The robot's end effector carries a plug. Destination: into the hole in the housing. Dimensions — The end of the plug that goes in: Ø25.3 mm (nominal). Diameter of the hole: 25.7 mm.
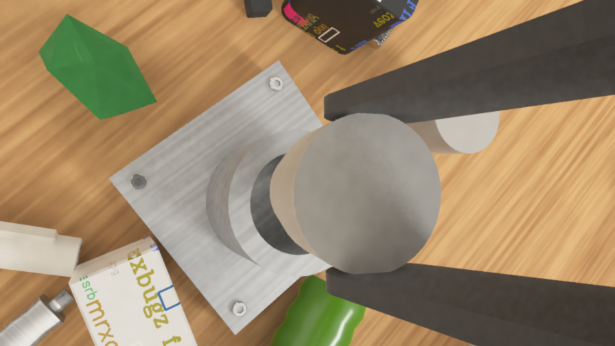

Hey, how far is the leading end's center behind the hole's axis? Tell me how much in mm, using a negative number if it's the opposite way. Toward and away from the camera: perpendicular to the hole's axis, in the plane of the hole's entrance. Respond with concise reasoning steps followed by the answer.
Leading end at [313, 191], hole at [300, 202]
Gap along the axis ≈ 14.2 mm
Pushed straight in, it lands at [291, 190]
Its miss has a component of 9.7 px toward the viewer
Scale that way ≈ 3.81 px/mm
Offset = 9.7 / 3.81 = 2.5 mm
Final answer: -2.5
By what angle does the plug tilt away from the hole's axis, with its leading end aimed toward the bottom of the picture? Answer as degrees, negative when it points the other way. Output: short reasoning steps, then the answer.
Leading end at [313, 191]
20 mm back along its center line: [351, 192]
If it were straight, that would be at [355, 191]
The difference has a component of 1.7 px toward the bottom of the picture
At about 5.56 px/mm, that's 1.7 / 5.56 = 0.3 mm
Its rear end leans asin(0.3 / 20) = 1° that way, so its leading end points toward the top of the picture
Final answer: -1
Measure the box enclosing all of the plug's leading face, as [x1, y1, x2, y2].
[269, 146, 354, 236]
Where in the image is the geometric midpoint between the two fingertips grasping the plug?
[348, 193]
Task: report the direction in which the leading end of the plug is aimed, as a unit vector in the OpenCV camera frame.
[-0.33, 0.02, 0.94]
